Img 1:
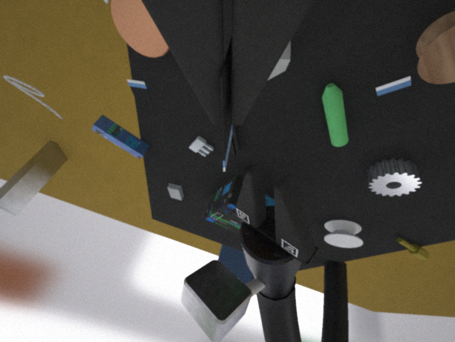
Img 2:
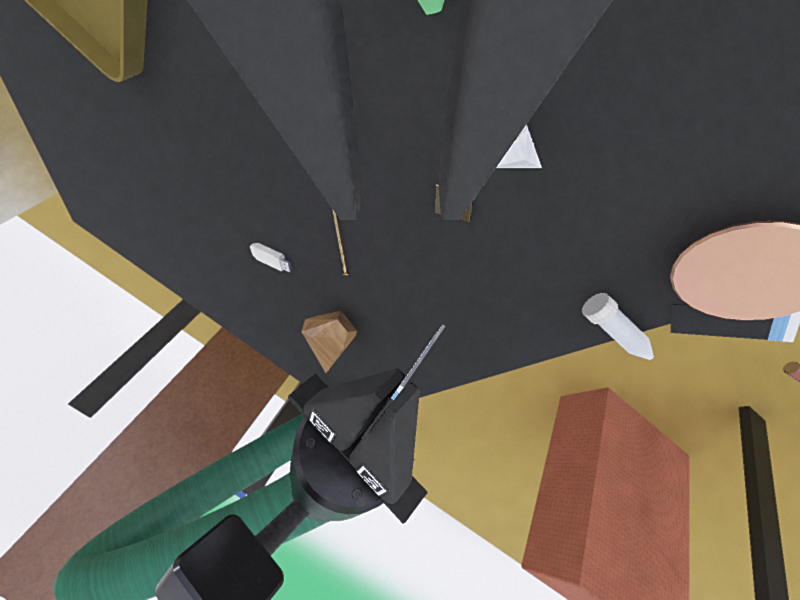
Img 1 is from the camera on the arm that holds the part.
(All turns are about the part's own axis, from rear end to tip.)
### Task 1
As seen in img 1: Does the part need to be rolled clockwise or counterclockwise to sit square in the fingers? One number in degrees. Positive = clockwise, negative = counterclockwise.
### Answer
-8.9

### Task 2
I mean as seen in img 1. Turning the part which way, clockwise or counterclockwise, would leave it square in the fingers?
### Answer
counterclockwise

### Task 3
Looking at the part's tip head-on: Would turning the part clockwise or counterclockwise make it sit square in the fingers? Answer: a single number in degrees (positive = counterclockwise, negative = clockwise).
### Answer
-8.9
